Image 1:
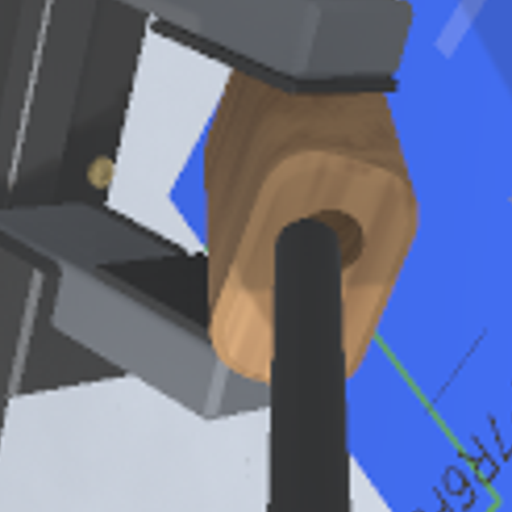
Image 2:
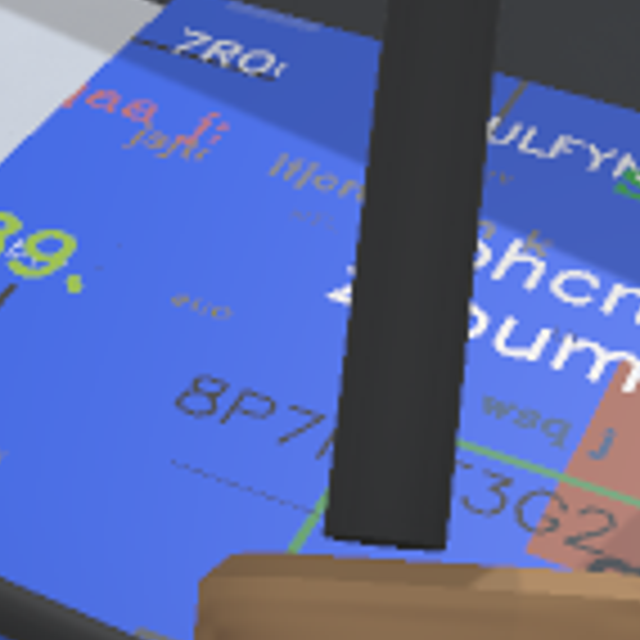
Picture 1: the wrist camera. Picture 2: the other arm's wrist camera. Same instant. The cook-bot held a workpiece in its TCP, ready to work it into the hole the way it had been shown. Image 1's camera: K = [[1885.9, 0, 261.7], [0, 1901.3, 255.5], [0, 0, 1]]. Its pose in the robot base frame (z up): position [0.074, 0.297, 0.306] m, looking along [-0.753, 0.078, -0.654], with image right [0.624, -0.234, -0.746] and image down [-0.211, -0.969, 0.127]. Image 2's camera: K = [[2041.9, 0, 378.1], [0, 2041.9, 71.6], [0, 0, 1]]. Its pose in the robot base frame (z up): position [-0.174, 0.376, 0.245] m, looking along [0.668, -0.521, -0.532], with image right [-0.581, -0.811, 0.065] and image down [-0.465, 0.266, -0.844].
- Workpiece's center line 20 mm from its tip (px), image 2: (417, 244)
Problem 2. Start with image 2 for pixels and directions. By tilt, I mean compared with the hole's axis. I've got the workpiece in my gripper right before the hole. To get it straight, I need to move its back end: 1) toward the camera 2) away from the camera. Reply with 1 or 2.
2
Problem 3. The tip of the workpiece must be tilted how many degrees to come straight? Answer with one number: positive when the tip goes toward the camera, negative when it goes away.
+3°
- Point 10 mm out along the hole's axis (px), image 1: (335, 275)
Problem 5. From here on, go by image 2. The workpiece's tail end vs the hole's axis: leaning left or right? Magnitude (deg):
2 degrees right
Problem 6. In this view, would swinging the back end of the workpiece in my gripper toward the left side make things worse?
No
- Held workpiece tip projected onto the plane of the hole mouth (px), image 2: (382, 569)
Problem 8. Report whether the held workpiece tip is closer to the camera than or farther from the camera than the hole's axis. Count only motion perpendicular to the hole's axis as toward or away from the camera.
Closer
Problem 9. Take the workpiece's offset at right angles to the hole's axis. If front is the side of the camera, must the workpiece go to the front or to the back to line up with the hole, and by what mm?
To the back, 3 mm.
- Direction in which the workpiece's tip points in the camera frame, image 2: [-0.11, 0.95, -0.29]
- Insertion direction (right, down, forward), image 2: [-0.07, 0.94, -0.34]
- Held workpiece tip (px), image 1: (307, 248)
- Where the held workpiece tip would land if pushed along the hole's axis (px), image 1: (306, 242)
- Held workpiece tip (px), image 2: (384, 543)
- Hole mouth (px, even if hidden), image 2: (371, 573)
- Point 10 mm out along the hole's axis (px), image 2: (382, 422)
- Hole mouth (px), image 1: (329, 241)
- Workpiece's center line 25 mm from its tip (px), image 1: (308, 346)
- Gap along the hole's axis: 2 mm
